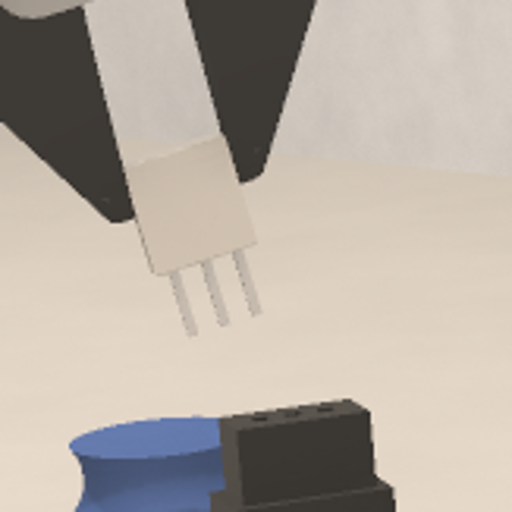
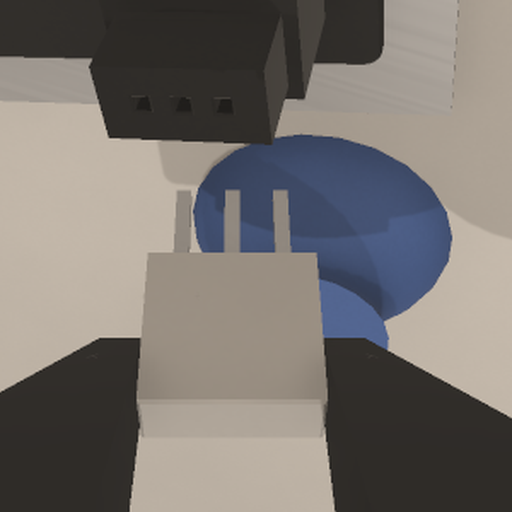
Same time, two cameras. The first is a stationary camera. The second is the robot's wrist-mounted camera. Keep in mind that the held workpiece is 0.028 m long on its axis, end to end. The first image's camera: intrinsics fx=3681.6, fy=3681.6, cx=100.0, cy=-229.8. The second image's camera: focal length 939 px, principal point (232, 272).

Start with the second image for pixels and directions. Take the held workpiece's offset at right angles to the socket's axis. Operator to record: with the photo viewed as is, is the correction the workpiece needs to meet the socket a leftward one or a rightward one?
Leftward

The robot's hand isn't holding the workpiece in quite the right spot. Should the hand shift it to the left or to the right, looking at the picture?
It should shift it to the left.

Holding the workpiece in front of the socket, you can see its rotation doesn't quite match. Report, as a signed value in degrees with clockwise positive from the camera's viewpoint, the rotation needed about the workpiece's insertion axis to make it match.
-7.1 degrees

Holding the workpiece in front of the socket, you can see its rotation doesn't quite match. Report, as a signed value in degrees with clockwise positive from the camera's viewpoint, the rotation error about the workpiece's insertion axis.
+7.1 degrees

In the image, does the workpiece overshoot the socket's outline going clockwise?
Yes.

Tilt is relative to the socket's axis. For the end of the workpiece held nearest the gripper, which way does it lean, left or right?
right

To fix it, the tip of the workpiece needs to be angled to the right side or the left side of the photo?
It needs to be angled to the right side.

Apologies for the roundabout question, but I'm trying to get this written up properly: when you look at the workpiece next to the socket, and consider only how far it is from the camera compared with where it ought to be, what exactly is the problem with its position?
It's too close to the camera

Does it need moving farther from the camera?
Yes.
